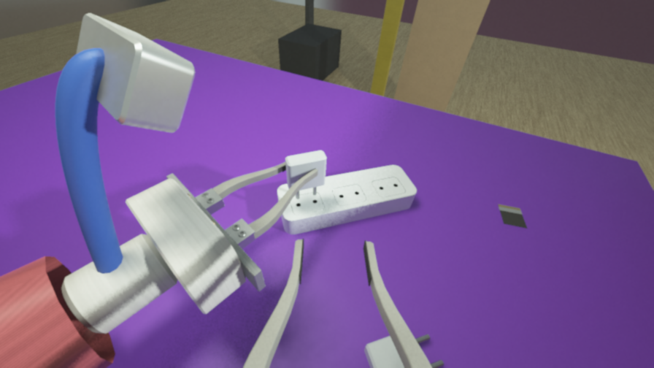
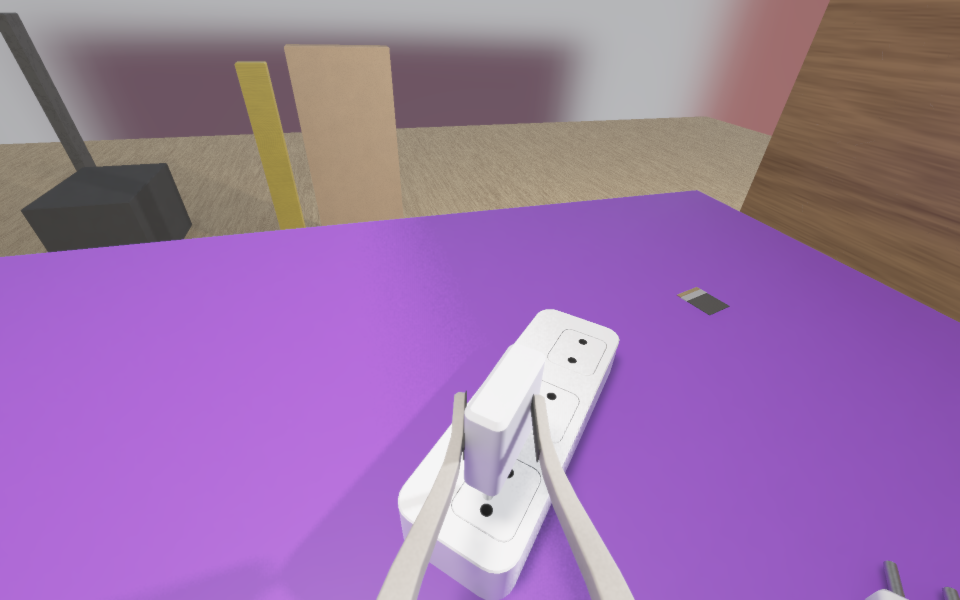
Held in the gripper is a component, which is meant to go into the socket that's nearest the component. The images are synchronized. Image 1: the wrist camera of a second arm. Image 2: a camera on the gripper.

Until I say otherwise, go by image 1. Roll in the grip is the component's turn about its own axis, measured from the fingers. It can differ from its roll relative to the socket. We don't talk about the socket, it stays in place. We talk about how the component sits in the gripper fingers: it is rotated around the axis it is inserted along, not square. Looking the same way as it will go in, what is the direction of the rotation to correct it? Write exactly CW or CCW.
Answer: CCW
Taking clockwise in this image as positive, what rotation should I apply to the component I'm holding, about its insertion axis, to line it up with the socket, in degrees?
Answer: +2°
